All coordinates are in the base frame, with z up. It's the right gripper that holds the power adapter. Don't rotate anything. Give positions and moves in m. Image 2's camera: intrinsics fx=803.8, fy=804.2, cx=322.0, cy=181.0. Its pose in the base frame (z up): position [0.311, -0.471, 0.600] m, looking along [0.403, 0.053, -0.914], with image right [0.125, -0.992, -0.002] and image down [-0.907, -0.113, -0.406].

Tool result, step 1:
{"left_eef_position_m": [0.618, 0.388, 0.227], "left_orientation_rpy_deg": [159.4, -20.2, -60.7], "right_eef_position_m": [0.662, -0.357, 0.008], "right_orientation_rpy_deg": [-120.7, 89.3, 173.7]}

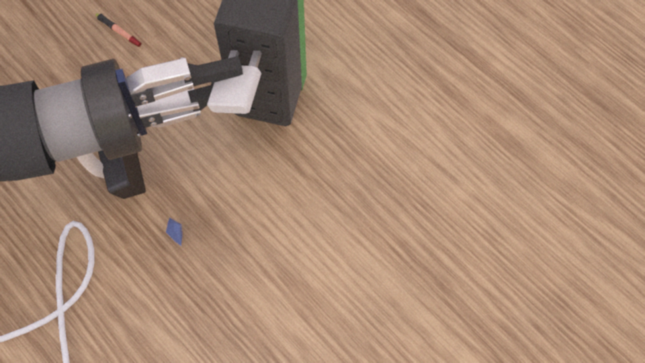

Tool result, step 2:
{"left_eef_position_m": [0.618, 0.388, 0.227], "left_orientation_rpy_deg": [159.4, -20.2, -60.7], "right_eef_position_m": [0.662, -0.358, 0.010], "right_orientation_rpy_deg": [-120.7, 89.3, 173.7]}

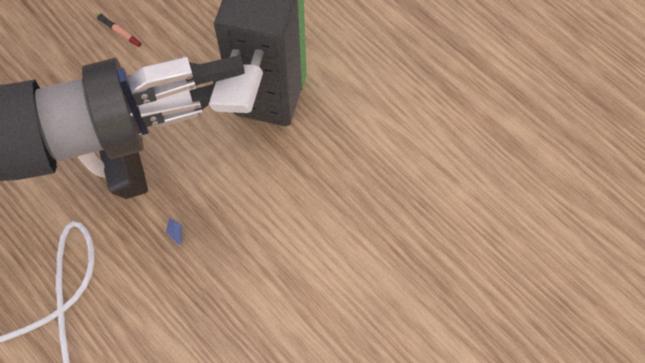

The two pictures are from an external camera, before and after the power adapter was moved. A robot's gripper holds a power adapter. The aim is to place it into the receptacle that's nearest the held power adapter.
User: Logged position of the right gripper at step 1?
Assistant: [0.662, -0.357, 0.008]
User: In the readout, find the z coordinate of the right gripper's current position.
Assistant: 0.010
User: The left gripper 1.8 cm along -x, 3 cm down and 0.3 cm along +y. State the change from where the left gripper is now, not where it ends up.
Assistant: [-0.018, 0.003, -0.030]
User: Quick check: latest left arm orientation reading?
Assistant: [159.4, -20.2, -60.7]
